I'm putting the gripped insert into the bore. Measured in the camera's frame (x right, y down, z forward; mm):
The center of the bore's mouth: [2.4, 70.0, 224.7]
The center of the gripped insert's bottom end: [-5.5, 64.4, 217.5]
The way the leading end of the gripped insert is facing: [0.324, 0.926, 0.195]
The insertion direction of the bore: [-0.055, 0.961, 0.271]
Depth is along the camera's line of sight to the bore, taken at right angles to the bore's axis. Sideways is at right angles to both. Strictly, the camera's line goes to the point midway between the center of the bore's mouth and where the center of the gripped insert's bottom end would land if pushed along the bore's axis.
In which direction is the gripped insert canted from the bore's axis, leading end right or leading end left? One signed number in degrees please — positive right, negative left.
22
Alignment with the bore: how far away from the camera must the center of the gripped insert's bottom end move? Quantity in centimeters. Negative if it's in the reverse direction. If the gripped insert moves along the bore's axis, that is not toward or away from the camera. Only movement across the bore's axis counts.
0.6
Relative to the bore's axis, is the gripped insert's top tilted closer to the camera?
No
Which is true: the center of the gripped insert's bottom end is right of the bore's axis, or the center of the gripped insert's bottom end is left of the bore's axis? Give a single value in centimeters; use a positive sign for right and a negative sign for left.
-0.8
